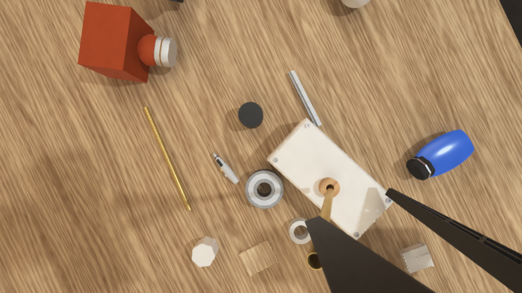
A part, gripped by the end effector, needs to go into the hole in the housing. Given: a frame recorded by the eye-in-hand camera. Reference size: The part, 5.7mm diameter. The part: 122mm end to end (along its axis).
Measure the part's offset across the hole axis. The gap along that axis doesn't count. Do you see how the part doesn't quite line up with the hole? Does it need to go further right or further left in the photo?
It needs to go further right.
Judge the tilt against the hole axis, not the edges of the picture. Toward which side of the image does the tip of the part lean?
Right
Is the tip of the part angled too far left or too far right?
Too far right
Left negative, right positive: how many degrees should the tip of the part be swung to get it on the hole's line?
-19°
